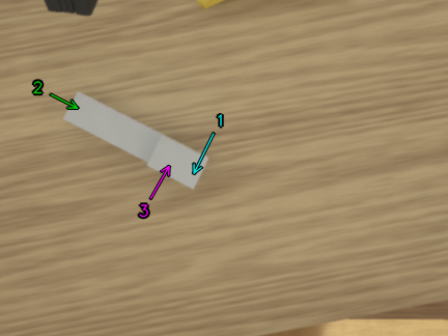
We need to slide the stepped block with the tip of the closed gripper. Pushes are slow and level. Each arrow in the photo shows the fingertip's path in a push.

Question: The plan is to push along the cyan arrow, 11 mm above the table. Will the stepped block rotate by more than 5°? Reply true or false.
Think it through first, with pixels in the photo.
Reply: The push goes from [213, 133] to [194, 173].
In the photo, it goes mostly down.
The center of mass is at [148, 144].
The push's line passes right of the center of mass.
Pushing down, right of the center of mass, turns it clockwise.
Answer: true
